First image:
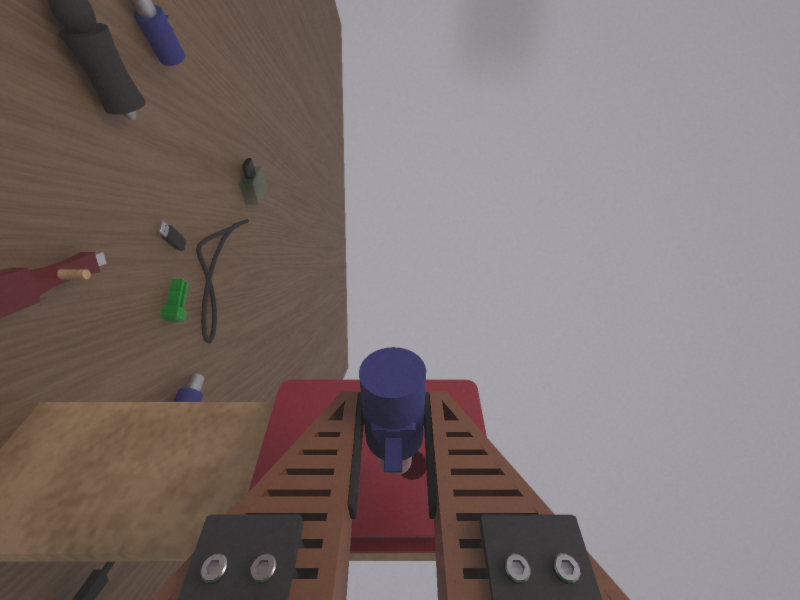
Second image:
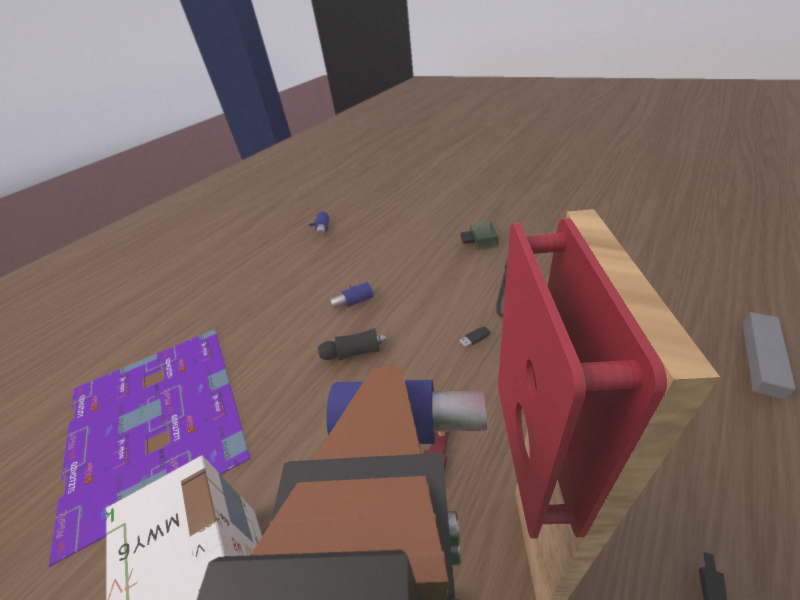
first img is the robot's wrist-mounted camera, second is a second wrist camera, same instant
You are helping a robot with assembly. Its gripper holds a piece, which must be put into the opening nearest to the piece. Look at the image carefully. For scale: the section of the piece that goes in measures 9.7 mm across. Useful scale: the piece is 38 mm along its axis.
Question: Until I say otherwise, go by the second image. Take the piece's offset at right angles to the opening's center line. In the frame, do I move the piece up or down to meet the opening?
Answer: up
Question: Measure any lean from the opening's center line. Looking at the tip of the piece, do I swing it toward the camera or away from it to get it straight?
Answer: Away
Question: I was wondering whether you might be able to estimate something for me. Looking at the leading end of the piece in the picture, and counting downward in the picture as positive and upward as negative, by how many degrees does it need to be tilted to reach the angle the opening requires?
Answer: -2°
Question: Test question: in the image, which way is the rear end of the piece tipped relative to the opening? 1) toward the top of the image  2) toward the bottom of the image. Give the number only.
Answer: 1
